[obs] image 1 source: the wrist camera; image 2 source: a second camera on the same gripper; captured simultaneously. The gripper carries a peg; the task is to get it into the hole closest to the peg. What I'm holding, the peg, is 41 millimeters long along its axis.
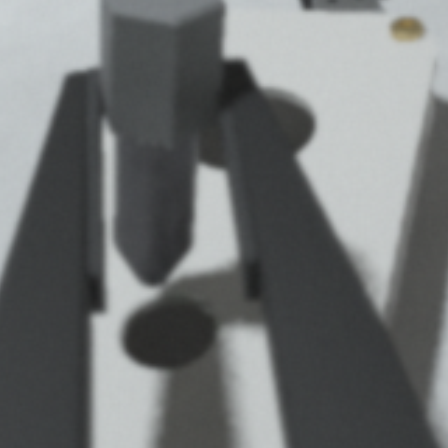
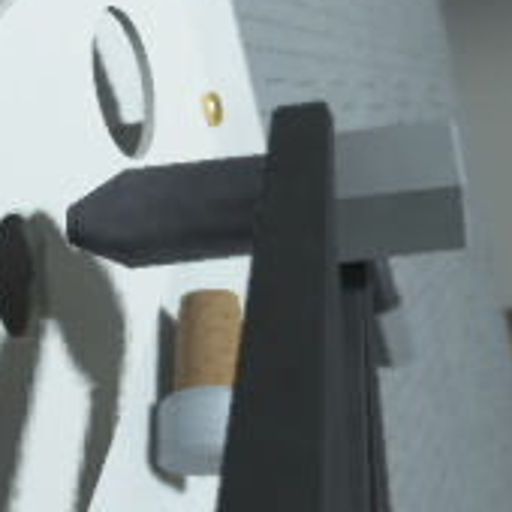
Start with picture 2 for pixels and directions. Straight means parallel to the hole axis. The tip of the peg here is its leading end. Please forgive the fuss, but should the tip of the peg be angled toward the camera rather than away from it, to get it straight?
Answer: No
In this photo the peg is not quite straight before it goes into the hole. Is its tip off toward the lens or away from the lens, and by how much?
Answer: Toward the lens, 11°
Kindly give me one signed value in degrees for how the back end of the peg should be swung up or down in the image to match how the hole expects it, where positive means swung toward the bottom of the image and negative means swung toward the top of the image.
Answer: -4°
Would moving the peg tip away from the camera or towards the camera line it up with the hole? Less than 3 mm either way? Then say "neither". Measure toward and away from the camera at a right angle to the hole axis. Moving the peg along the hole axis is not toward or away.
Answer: neither
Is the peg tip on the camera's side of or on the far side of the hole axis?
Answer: Far side
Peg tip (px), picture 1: (151, 277)
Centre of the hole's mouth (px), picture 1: (168, 329)
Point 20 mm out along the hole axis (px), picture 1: (141, 211)
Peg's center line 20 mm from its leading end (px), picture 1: (156, 147)
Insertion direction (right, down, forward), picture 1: [0.16, 0.83, 0.54]
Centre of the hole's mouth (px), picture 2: (22, 274)
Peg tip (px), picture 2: (70, 224)
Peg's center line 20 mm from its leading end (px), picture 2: (259, 203)
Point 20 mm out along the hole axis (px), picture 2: (203, 240)
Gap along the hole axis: 5.2 mm
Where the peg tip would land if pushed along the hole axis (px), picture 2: (25, 233)
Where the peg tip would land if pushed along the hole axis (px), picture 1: (158, 306)
